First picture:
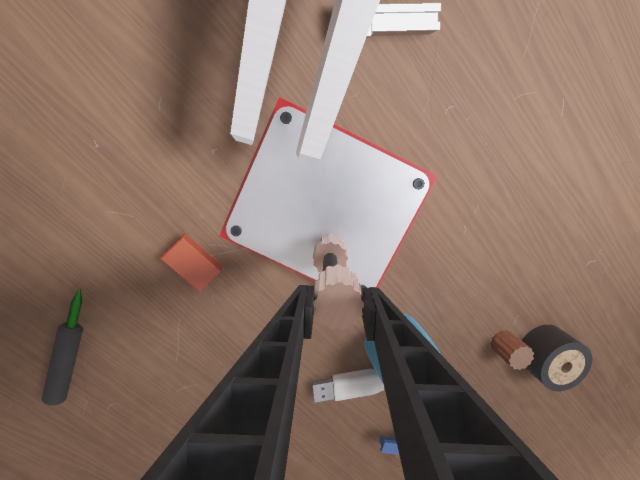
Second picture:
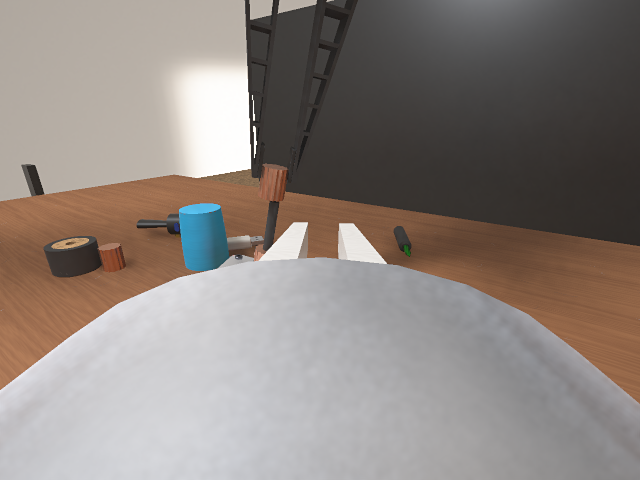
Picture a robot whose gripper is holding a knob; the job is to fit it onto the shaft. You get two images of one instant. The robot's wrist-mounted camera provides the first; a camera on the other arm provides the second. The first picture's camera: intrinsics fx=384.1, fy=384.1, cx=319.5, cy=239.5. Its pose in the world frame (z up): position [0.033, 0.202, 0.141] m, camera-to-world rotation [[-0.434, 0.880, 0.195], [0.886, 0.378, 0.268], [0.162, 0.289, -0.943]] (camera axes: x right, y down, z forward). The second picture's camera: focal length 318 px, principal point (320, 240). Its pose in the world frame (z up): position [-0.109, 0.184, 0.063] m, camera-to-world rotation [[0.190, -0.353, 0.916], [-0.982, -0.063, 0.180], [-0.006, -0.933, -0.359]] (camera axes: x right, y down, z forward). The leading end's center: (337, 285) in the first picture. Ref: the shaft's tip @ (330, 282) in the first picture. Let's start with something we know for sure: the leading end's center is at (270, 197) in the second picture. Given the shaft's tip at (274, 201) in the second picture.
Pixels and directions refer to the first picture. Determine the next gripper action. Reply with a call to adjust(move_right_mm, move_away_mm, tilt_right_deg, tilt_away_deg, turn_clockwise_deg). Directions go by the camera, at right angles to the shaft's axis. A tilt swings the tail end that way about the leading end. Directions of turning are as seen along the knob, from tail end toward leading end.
adjust(-2.5, -0.5, 0, -1, 0)
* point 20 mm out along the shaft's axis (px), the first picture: (330, 303)
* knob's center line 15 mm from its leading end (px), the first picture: (338, 302)
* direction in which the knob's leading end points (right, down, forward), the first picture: [0.02, -0.23, 0.97]
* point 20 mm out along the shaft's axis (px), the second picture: (279, 168)
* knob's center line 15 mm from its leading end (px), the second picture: (274, 172)
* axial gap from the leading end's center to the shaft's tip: 2.0 mm
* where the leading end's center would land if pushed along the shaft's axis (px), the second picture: (270, 200)
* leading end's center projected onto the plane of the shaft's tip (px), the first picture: (337, 283)
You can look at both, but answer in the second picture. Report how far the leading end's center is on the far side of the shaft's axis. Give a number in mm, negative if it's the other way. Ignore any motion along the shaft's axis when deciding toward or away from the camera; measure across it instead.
0.0
